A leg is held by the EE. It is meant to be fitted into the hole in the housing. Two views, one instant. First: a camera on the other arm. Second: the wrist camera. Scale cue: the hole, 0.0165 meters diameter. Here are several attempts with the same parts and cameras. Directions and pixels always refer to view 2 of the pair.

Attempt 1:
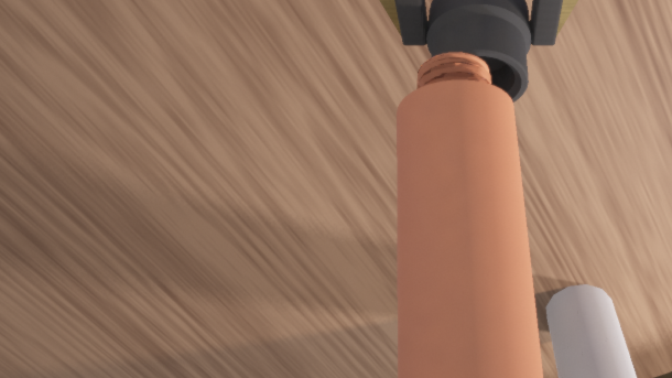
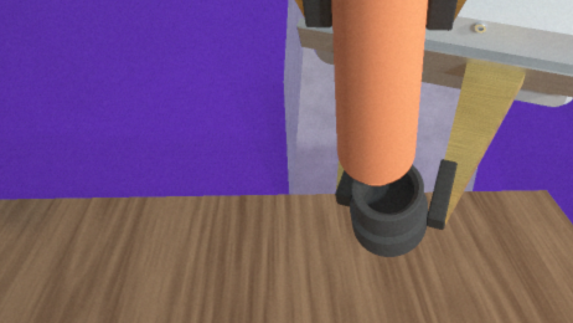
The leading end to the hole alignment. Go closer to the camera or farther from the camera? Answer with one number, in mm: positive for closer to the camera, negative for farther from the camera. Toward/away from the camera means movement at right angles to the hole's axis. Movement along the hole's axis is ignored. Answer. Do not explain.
7.4

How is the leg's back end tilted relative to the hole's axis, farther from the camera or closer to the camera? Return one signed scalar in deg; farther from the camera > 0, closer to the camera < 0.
-5.0
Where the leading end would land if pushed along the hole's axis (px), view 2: (376, 166)

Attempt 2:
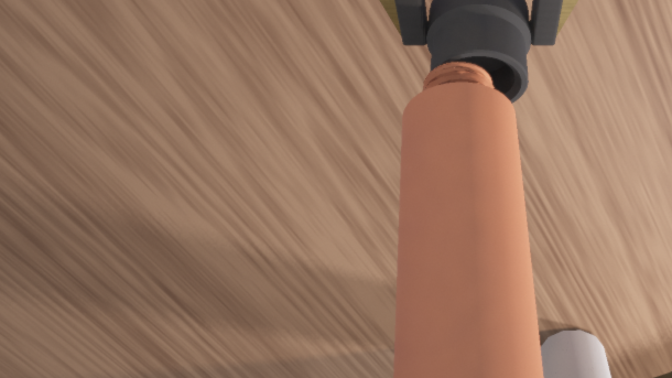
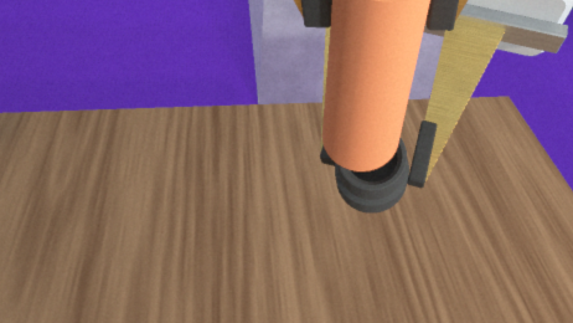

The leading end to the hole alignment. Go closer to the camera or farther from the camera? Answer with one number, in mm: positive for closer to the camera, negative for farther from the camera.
2.1

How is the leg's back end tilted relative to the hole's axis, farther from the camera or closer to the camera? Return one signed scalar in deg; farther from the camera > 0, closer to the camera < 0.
3.3
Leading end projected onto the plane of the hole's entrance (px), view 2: (358, 149)
